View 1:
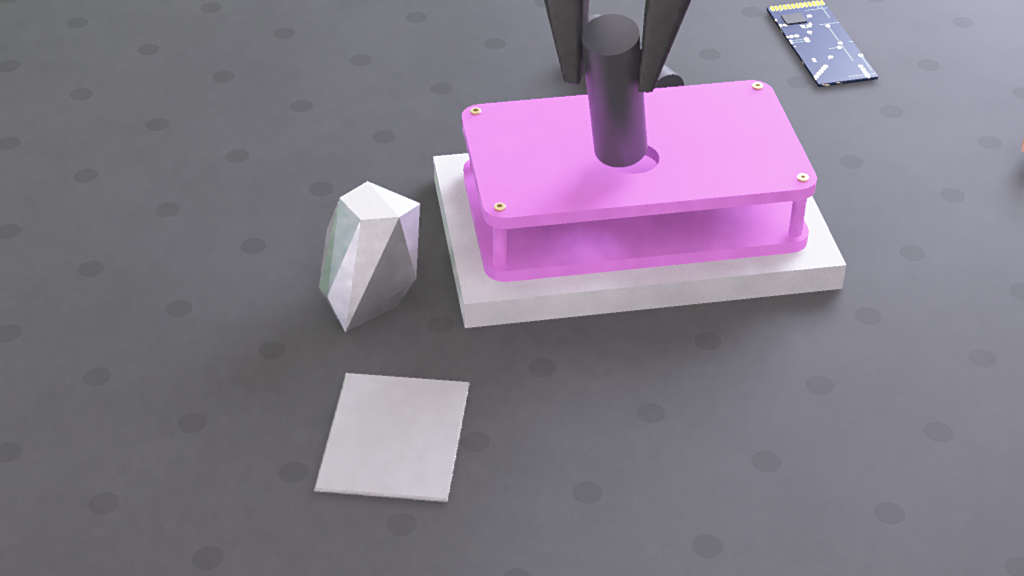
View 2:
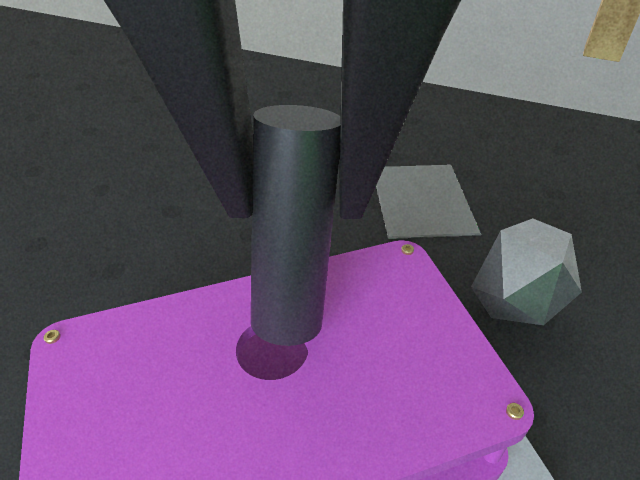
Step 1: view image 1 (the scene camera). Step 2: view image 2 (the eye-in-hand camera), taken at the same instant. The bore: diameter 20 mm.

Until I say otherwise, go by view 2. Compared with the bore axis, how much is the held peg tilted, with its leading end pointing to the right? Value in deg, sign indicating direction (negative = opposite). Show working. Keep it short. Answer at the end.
Leading end at (286, 321)
50 mm back along its center line: (297, 143)
If it were straight, that would be at (276, 169)
The difference has a component of 24.5 px to the right
At about 4.72 px/mm, that's 24.5 / 4.72 = 5.2 mm
Its top leans asin(5.2 / 50) = 6° that way, so its leading end points to the left
Answer: -6

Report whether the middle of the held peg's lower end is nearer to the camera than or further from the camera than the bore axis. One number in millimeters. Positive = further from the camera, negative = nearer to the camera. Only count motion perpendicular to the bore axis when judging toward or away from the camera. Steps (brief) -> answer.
View 2: leading end at (286, 321), bore at (272, 347)
View 1: leading end at (620, 147), bore at (632, 157)
Let g be the gap along the axis, d the offset away from view 2's camera, and s the offset to the right in view 2
s ≈ 4.4 mm
In view 2 it looks 6.4 mm out along the axis: 0.57 g + 0.82 d - 0.02 s = 6.4
In view 1 it looks 3.5 mm out along the axis: 0.82 g - 0.58 d - 0.03 s = 3.5
Solving: g = 6.7 mm, d = 3.2 mm
Answer: 3.2

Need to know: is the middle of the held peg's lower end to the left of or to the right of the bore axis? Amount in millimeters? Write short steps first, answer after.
Leading end at (286, 321), bore at (272, 347)
Gap along the axis ≈ 6.7 mm
Pushed straight in, it lands at (287, 336)
Its miss has a component of 16.0 px to the right
Scale that way ≈ 3.63 px/mm
Offset = 16.0 / 3.63 = 4.4 mm
Answer: 4.4 mm right

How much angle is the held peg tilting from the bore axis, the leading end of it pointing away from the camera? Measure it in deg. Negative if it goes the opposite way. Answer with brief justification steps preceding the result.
Leading end at (286, 321)
50 mm back along its center line: (297, 143)
If it were straight, that would be at (276, 169)
The difference has a component of 30.7 px further from the camera
At about 2.67 px/mm, that's 30.7 / 2.67 = 11.5 mm
Its top leans asin(11.5 / 50) = 13° that way, so its leading end points nearer to the camera
Answer: -13
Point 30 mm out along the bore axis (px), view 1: (636, 87)
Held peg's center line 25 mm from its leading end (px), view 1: (616, 99)
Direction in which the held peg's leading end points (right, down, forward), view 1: [0.11, 0.60, 0.79]
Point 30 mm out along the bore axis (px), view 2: (264, 273)
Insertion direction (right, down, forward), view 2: [-0.01, 0.73, 0.69]
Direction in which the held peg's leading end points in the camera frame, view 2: [-0.08, 0.87, 0.49]
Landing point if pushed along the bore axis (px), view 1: (619, 162)
